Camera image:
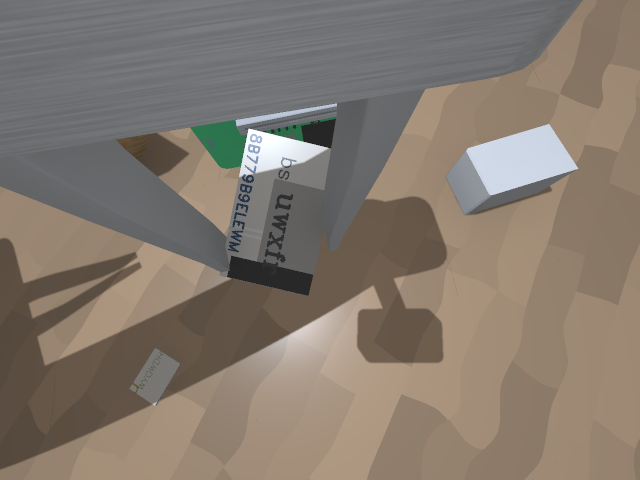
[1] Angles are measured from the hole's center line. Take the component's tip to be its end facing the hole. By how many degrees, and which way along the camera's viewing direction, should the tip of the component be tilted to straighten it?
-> 23° away from the camera

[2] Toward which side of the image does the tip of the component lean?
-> Right
